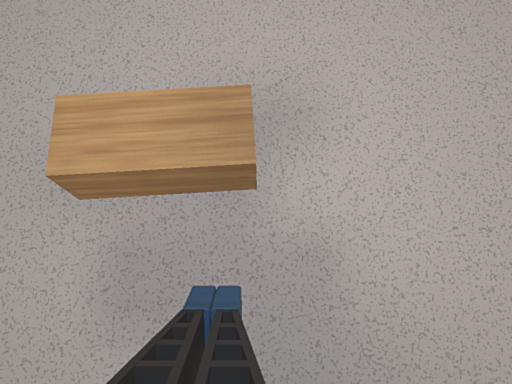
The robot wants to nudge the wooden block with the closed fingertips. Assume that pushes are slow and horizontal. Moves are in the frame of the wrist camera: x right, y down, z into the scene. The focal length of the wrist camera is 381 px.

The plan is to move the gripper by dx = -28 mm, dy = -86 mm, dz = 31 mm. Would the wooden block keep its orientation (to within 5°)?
No.
